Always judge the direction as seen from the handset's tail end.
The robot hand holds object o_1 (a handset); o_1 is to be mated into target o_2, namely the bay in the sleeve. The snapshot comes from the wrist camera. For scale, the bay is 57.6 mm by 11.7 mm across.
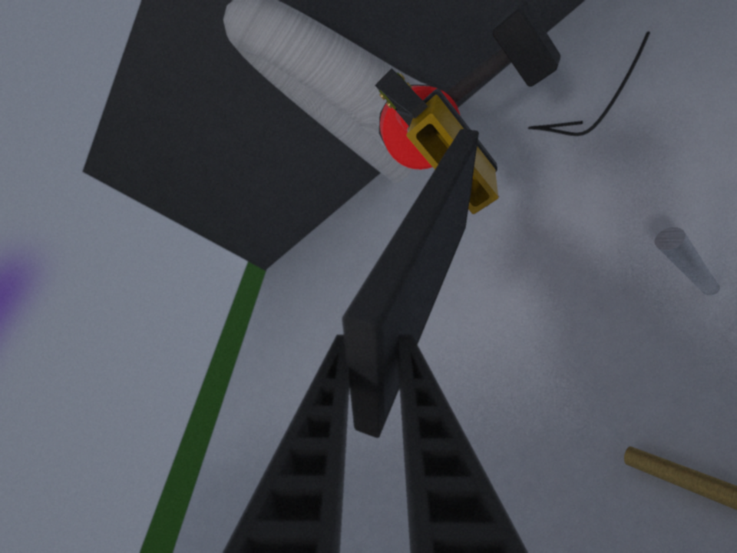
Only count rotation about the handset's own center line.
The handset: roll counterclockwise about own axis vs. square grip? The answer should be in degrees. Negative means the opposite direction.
2
